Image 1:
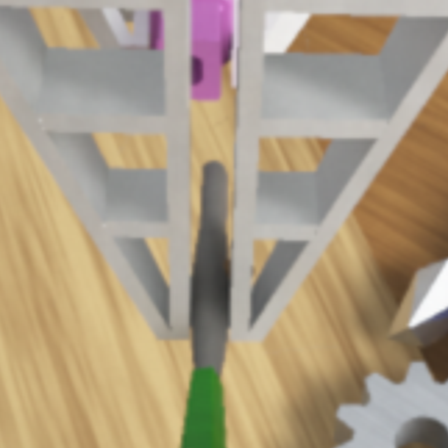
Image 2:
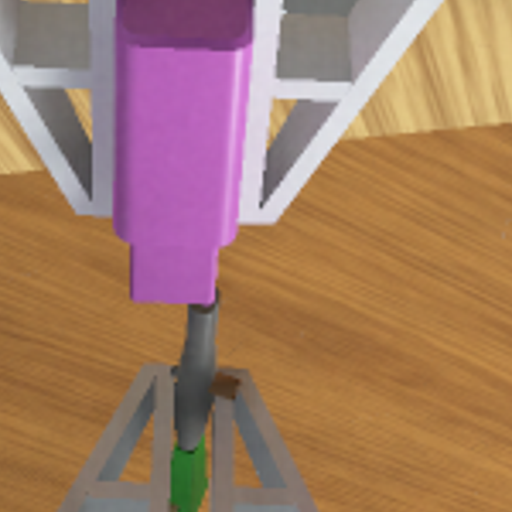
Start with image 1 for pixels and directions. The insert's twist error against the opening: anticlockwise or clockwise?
The twist error is anticlockwise.
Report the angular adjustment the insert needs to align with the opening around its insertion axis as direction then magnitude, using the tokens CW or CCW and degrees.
CW 18.4
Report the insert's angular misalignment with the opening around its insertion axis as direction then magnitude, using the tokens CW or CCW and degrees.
CCW 18.4
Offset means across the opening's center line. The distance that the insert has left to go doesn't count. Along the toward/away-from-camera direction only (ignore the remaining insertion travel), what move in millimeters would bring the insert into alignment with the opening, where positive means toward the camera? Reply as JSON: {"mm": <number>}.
{"mm": 6}
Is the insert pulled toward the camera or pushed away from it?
pushed
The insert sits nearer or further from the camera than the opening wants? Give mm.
Further, 6 mm.
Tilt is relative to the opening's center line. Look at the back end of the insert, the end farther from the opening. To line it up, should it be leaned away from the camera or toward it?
Toward it
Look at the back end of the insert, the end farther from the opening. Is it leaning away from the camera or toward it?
Away
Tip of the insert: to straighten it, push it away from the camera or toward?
Away
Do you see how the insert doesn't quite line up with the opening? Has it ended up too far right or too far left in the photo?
It's ended up too far right.
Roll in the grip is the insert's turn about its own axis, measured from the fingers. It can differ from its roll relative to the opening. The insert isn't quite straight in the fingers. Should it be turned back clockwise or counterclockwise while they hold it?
It should be turned back clockwise, 18.5 degrees.
